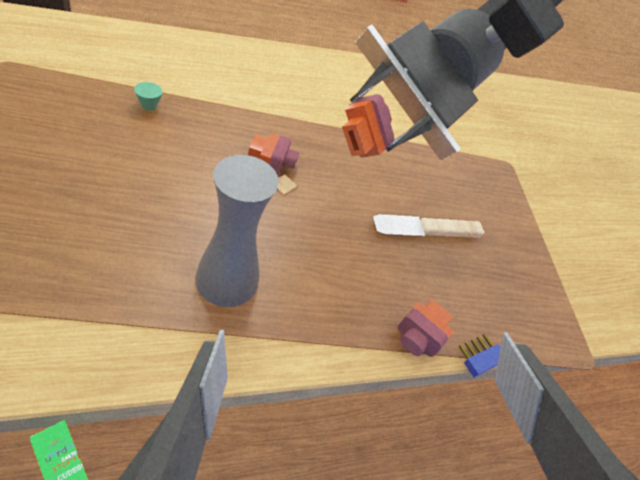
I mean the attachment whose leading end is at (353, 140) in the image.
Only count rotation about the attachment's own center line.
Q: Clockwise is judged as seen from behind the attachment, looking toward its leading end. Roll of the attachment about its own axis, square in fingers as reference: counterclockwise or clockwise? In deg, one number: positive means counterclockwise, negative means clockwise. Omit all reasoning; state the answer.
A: 24.1
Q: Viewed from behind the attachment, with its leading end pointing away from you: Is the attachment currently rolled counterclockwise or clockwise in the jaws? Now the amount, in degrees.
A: Counterclockwise, 24.1°
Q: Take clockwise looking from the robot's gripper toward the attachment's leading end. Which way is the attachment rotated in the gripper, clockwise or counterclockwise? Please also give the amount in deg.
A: Counterclockwise, 24.1°
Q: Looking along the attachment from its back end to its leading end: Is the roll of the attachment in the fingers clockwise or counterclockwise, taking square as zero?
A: Counterclockwise
